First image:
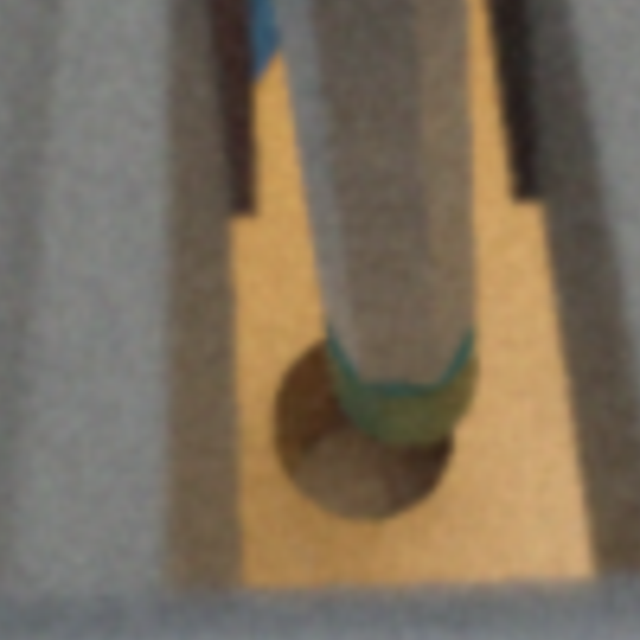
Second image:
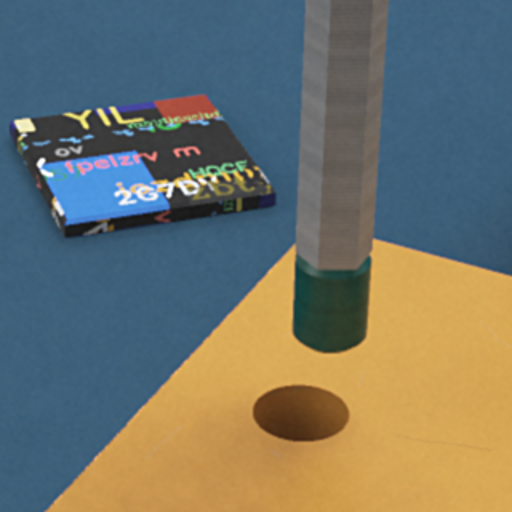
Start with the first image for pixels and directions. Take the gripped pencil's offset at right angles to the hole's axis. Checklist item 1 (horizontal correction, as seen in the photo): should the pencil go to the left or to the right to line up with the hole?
Left
